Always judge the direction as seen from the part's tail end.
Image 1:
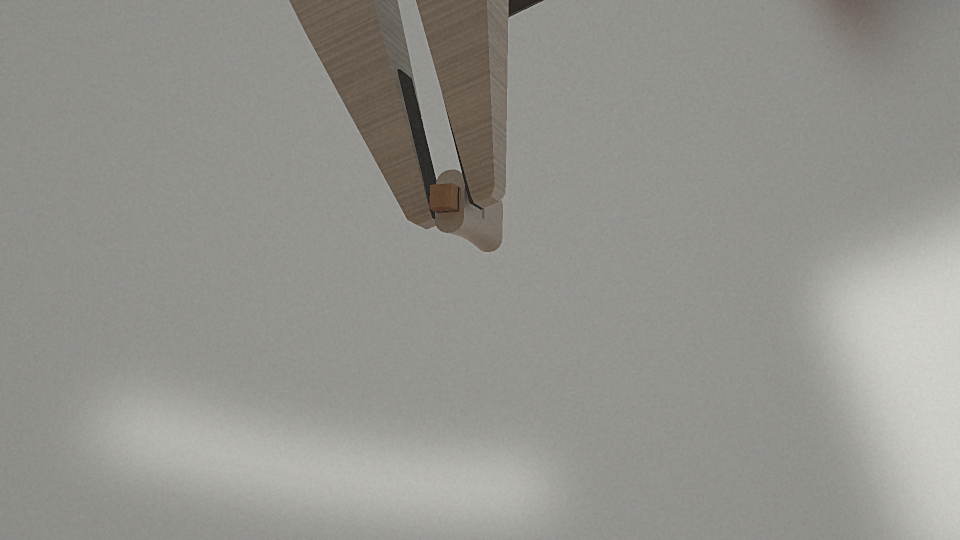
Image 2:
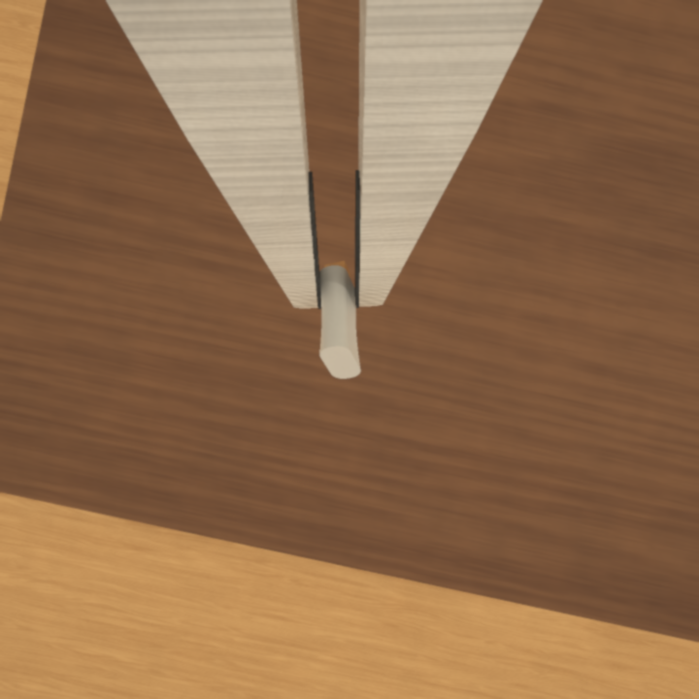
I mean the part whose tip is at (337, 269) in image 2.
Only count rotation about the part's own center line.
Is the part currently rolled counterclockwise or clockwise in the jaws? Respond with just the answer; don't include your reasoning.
counterclockwise
